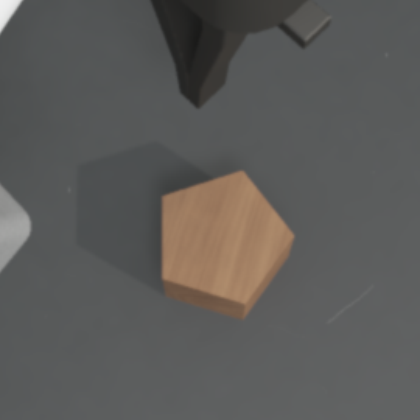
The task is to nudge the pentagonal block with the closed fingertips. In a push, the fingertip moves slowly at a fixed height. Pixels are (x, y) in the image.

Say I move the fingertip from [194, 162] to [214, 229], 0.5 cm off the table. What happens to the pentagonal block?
It slides along with almost no turn.
